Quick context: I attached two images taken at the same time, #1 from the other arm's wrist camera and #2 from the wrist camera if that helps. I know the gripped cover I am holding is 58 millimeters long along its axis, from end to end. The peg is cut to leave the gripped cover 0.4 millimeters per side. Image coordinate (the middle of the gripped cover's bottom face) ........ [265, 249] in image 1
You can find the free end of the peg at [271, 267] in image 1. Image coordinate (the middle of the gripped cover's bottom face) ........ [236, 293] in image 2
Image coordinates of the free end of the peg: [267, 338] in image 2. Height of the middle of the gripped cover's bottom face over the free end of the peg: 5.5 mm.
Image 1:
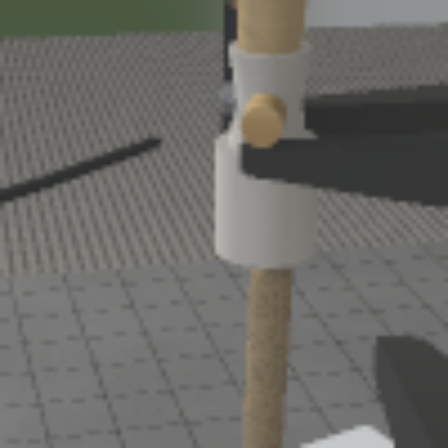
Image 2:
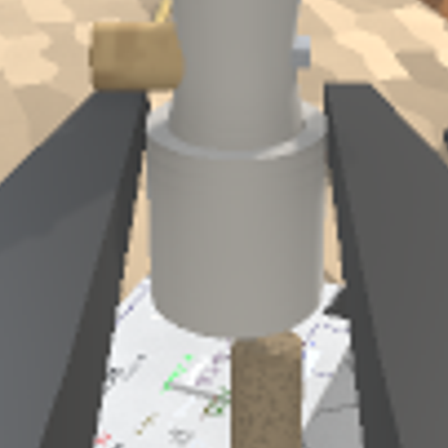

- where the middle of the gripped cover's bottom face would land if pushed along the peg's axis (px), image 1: [264, 274]
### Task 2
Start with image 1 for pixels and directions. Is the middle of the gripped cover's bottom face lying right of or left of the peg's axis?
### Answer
left
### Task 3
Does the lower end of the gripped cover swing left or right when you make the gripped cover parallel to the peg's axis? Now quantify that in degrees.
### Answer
1.2 degrees left
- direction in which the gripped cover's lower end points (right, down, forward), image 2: [0.00, 0.91, 0.40]
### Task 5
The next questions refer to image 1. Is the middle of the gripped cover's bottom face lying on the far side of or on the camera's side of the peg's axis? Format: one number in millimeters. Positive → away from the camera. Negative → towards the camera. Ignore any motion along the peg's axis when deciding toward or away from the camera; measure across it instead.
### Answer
-4
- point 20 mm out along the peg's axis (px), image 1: [276, 174]
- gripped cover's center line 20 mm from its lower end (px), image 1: [267, 153]
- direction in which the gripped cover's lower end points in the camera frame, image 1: [0.01, 0.86, 0.50]
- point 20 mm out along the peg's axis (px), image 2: [270, 191]
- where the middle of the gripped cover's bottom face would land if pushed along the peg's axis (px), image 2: [236, 331]
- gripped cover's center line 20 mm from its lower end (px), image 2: [236, 140]
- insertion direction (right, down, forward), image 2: [0.00, 0.91, 0.42]
